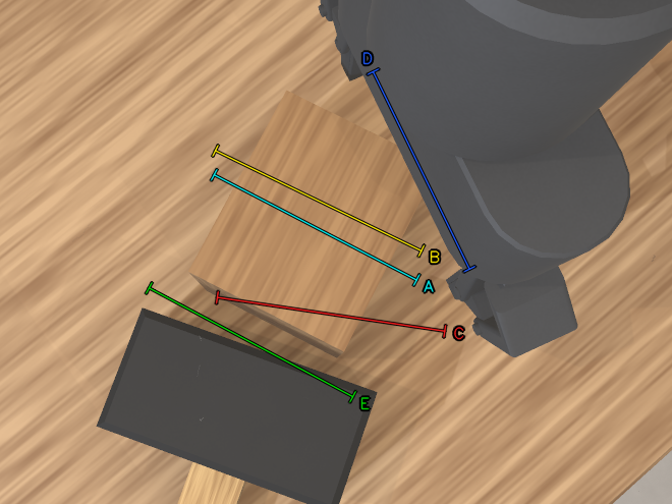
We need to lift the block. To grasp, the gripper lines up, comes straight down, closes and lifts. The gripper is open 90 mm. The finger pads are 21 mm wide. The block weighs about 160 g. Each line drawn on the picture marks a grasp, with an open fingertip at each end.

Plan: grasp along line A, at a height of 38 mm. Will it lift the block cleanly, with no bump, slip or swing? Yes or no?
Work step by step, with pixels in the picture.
Open fingertips: [214, 174] and [416, 280]
Way in: clear.
The fingers overlap it by 17 mm from their tips.
Width at the pads: 63 mm
Once gripped, the pads press on it head-on.
Weight: about 160 g
Center of mass: [313, 233], 1 mm horizontally from the middle of where it's gripped
The pads can hold that.
Answer: Yes
